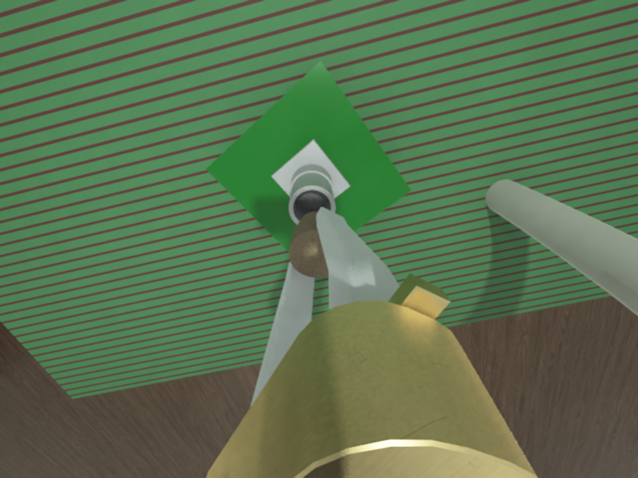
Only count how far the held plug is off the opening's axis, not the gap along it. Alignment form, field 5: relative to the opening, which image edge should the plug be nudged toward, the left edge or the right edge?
Left edge

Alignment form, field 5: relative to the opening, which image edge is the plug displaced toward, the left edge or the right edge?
Right edge

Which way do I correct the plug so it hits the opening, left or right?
left
